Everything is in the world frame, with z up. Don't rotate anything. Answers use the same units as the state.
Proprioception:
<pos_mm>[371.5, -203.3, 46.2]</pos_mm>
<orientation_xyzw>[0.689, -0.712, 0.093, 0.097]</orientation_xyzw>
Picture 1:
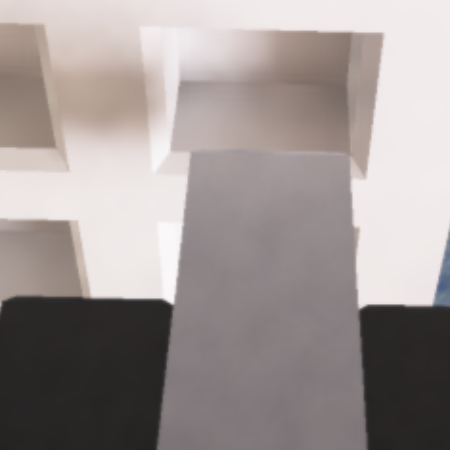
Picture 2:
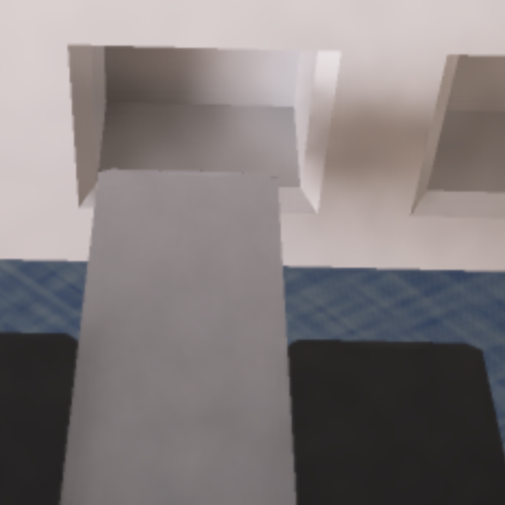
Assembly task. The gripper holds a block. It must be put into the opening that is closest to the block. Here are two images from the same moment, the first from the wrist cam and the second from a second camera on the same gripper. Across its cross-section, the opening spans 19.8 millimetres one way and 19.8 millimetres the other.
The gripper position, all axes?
[371.5, -203.3, 46.2]

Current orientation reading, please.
[0.689, -0.712, 0.093, 0.097]
